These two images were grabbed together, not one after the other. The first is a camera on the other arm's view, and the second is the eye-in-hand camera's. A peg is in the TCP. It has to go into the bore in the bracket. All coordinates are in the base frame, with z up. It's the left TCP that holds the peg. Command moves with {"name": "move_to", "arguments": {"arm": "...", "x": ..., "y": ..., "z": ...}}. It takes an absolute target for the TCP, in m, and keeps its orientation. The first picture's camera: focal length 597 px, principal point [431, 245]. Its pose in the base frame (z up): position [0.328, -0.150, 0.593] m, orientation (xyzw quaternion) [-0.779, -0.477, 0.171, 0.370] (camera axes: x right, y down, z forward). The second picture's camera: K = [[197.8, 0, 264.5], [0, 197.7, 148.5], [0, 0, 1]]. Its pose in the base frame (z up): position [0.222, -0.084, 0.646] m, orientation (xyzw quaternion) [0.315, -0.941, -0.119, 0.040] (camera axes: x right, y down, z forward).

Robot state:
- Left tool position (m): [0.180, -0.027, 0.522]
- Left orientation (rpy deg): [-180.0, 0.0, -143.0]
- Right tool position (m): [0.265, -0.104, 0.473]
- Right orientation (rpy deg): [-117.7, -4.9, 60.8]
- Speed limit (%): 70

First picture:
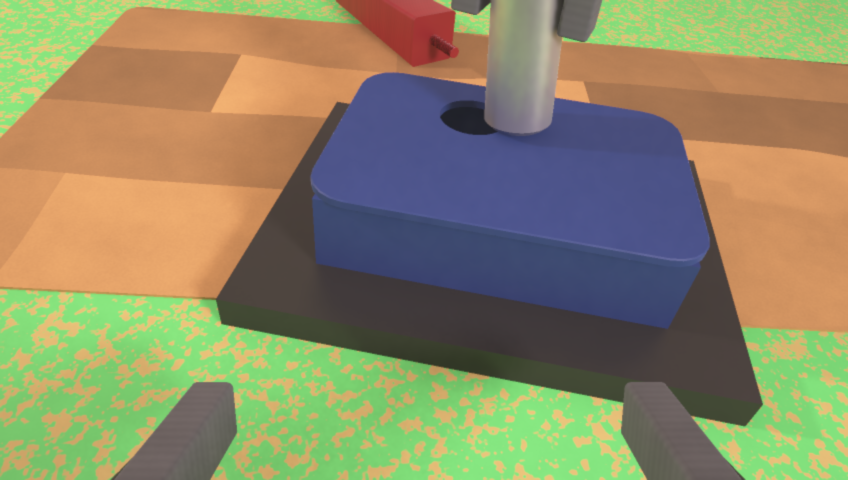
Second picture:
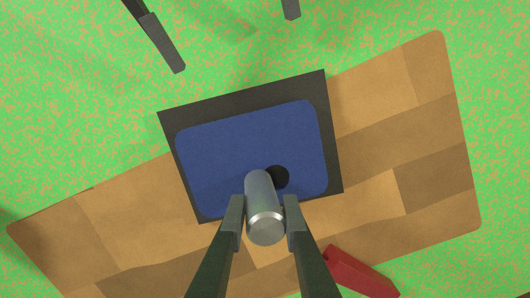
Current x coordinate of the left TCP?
0.180

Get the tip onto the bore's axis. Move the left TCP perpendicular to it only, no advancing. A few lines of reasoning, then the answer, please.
Now at [0.180, -0.027, 0.522]
Move by [-0.011, -0.011, 0.000]
x: 0.180 - 0.011 = 0.169
y: -0.027 - 0.011 = -0.038
z: 0.522 + 0.000 = 0.522
So: {"name": "move_to", "arguments": {"arm": "left", "x": 0.169, "y": -0.038, "z": 0.522}}

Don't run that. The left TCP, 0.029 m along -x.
{"name": "move_to", "arguments": {"arm": "left", "x": 0.151, "y": -0.027, "z": 0.522}}
